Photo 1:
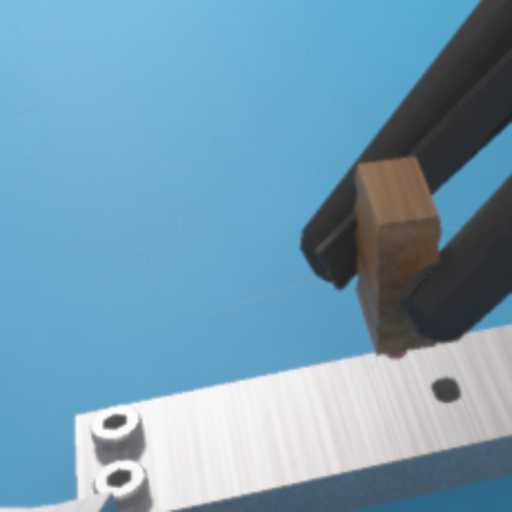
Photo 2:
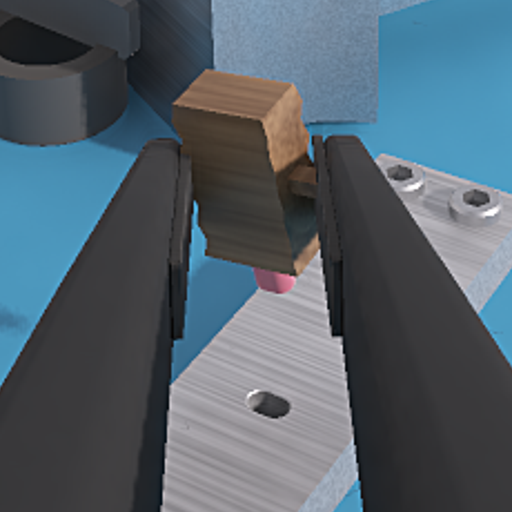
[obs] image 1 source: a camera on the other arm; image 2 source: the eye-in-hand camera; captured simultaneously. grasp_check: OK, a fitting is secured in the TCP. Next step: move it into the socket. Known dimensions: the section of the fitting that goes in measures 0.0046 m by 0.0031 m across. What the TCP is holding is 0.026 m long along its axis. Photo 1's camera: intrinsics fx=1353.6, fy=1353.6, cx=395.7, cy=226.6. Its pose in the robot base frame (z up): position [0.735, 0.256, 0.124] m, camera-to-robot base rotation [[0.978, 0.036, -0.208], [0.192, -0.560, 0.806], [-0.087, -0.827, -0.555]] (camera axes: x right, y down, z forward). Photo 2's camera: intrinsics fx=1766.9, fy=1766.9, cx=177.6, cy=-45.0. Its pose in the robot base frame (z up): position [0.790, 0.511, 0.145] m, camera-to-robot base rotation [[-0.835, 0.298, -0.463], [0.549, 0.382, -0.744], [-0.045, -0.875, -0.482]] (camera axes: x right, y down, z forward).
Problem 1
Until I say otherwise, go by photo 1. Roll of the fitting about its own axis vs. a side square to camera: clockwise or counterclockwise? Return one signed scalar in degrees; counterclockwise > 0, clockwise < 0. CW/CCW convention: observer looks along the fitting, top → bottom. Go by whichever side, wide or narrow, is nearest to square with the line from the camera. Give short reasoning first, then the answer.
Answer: Across its bottom, its midline runs from (383, 349) to (404, 346)
Square to the camera, that would run from (383, 347) to (405, 348)
So it's rolled about 15° counterclockwise
Answer: 15

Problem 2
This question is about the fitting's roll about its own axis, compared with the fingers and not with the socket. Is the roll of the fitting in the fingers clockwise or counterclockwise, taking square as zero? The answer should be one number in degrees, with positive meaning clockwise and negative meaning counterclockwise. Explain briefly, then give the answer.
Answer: Across its bottom, its midline runs from (383, 349) to (404, 346)
Square in the fingers, that would run from (386, 353) to (401, 342)
So it's rolled about 31° clockwise
Answer: 31

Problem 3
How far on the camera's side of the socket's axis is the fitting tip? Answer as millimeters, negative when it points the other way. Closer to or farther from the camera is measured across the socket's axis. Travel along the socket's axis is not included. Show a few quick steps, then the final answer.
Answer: Photo 1: bottom at (394, 348), socket at (446, 389)
Photo 2: bottom at (276, 284), socket at (268, 403)
Let g be the gap along the axis, d the offset away from photo 1's camera, and s the offset to the right in photo 1
s ≈ -6.2 mm
In photo 1 it looks 5.7 mm out along the axis: 0.76 g + 0.65 d + 0.01 s = 5.7
In photo 2 it looks 12.8 mm out along the axis: 0.73 g - 0.45 d - 0.51 s = 12.8
Solving: g = 10.8 mm, d = -3.8 mm
Answer: 3.8

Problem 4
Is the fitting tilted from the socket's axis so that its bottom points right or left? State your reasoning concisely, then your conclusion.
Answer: Bottom at (394, 348)
20 mm back along its center line: (396, 227)
If it were straight, that would be at (379, 215)
The difference has a component of 16.8 px right
At about 8.6 px/mm, that's 16.8 / 8.6 = 2.0 mm
Its top leans asin(2.0 / 20) = 6° that way, so its bottom points left
Answer: Left

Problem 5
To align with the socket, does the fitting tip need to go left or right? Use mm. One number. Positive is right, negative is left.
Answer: 6.2

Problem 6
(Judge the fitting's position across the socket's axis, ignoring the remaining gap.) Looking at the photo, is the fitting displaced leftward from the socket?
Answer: Yes

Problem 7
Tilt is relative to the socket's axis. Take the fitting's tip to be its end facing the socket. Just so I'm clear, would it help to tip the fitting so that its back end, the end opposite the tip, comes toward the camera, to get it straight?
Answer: No

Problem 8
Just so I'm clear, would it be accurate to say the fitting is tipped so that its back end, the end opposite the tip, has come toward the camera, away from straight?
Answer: Yes

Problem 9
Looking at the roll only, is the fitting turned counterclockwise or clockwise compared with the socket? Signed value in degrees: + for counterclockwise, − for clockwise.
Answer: 1

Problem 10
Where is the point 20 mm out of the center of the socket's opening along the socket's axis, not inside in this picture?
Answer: (435, 266)

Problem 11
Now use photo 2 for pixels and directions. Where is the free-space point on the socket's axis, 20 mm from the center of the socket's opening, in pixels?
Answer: (264, 260)

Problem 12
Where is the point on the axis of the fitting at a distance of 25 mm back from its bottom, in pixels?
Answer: (233, 98)

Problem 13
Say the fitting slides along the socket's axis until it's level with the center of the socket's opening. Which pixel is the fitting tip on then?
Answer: (277, 359)

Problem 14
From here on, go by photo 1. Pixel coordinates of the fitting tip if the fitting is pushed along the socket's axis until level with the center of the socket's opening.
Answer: (401, 413)

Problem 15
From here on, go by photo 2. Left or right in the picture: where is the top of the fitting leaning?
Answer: Left

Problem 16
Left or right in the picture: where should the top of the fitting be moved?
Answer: Right
